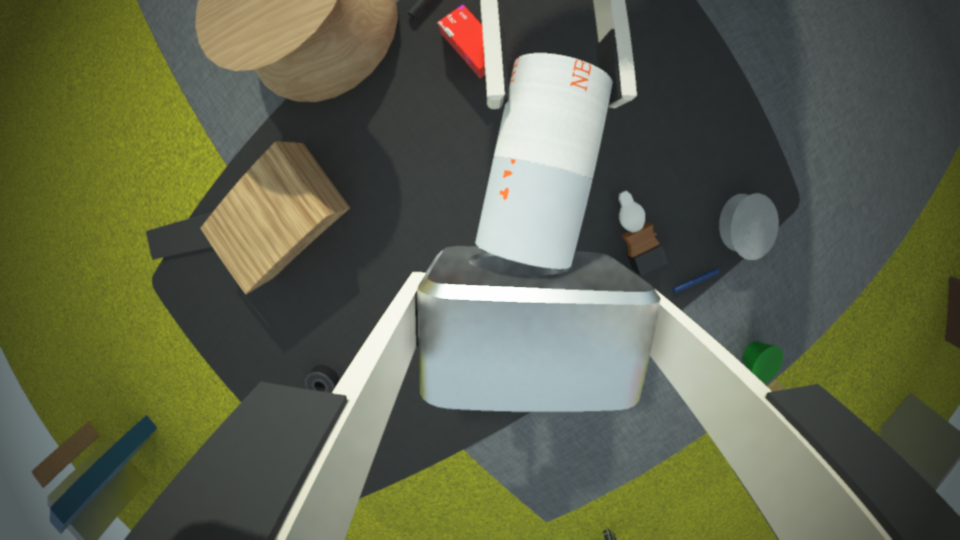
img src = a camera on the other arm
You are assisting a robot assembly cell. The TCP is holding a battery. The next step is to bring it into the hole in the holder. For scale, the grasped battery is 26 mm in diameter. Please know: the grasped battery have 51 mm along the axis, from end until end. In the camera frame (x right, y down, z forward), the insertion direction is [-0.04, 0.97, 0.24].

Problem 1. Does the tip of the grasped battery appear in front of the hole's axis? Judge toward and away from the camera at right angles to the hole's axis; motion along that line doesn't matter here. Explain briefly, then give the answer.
Tip at (523, 254), hole at (520, 261)
Gap along the axis ≈ 3.7 mm
Pushed straight in, it lands at (522, 267)
Its miss has a component of 5.9 px toward the viewer
Scale that way ≈ 0.82 px/mm
Offset = 5.9 / 0.82 = 7.2 mm
Answer: Yes
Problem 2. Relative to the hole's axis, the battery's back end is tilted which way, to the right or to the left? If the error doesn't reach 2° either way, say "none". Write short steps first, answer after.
Tip at (523, 254)
50 mm back along its center line: (563, 72)
If it were straight, that would be at (531, 66)
The difference has a component of 32.3 px to the right
At about 3.84 px/mm, that's 32.3 / 3.84 = 8.4 mm
Its back end leans asin(8.4 / 50) = 10° that way, so its tip points to the left
Answer: Right
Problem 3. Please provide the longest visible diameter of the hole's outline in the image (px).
96 px
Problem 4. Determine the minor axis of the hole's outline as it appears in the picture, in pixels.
21 px
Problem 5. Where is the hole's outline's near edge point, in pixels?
(519, 273)
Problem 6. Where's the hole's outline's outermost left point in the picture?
(472, 258)
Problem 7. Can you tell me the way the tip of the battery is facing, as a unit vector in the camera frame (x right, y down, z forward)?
[-0.21, 0.95, 0.24]
